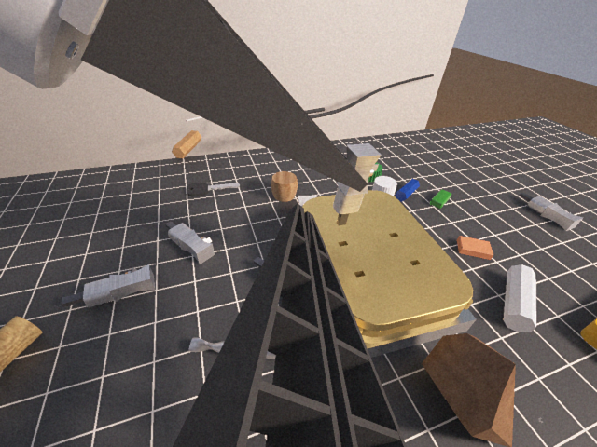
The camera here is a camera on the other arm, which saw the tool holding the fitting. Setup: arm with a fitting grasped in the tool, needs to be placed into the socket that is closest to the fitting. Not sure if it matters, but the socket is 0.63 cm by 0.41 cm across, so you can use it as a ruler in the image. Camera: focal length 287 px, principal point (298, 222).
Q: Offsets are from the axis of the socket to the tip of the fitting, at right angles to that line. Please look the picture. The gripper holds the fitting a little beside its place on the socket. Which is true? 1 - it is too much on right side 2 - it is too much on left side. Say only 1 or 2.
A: 2

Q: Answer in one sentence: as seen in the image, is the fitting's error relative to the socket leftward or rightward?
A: Its error is leftward.

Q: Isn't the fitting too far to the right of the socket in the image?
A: No

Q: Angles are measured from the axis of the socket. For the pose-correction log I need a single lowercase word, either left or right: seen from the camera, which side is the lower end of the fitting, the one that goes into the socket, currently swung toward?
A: left

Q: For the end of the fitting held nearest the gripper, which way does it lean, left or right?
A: right

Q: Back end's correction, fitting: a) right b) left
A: b
